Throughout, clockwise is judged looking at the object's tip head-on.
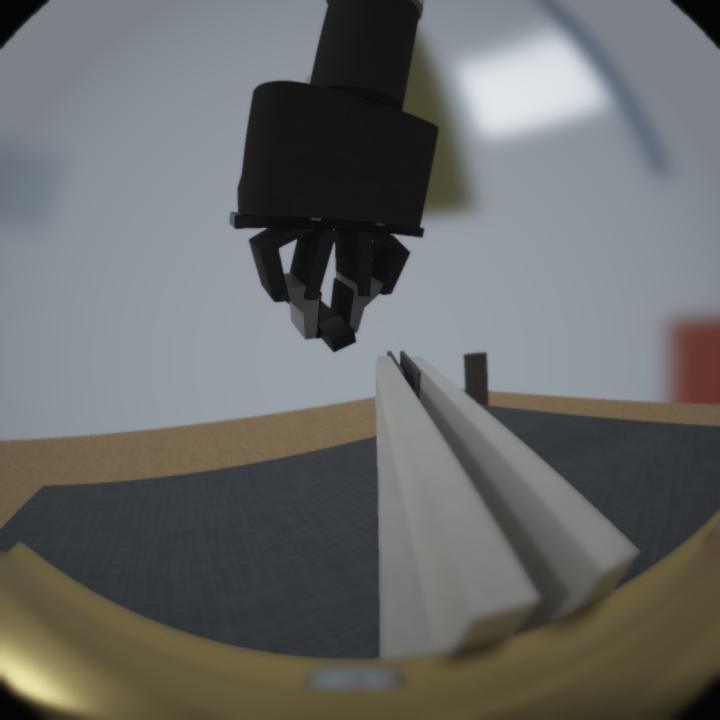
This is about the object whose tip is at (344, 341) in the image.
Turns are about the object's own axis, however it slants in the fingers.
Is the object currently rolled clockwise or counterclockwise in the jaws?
counterclockwise
